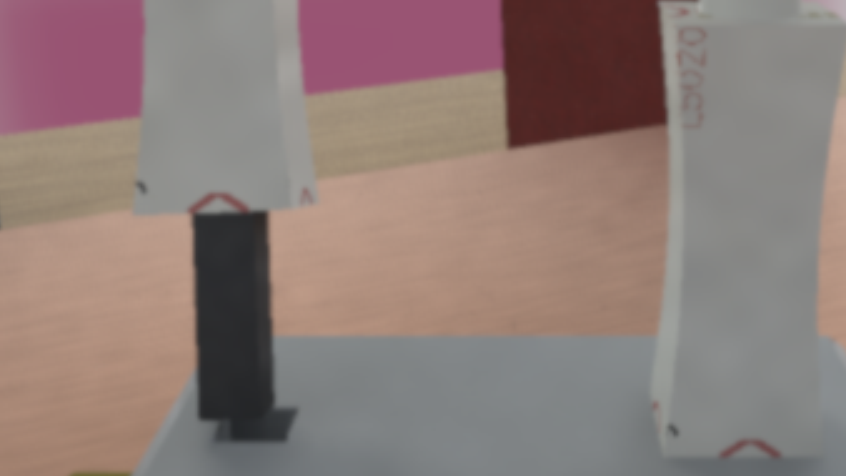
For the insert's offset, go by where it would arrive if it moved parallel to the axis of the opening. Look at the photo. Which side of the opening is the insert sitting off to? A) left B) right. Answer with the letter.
A
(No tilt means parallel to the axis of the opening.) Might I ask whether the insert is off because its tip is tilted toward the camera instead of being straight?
Yes
